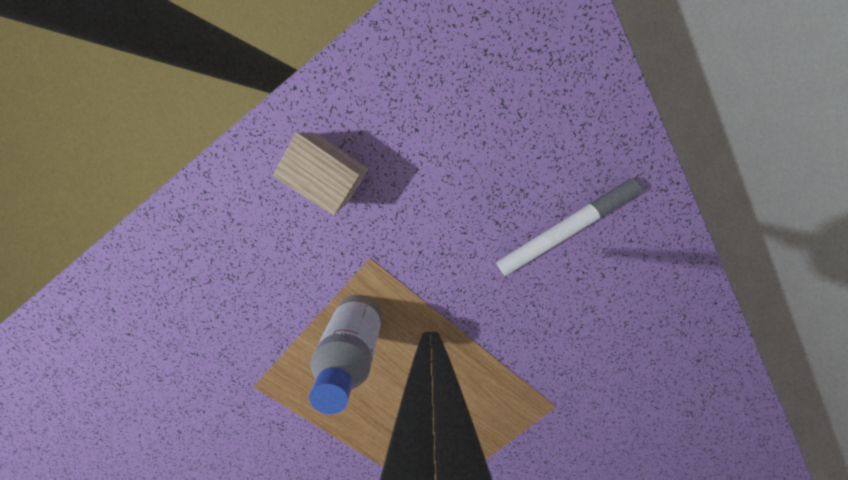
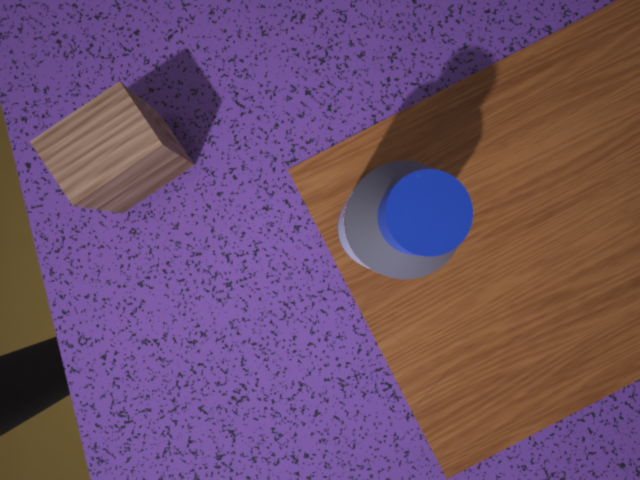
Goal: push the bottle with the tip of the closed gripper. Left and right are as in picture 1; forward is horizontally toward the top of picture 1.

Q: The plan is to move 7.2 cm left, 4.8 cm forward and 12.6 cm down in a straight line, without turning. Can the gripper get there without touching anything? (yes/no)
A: no
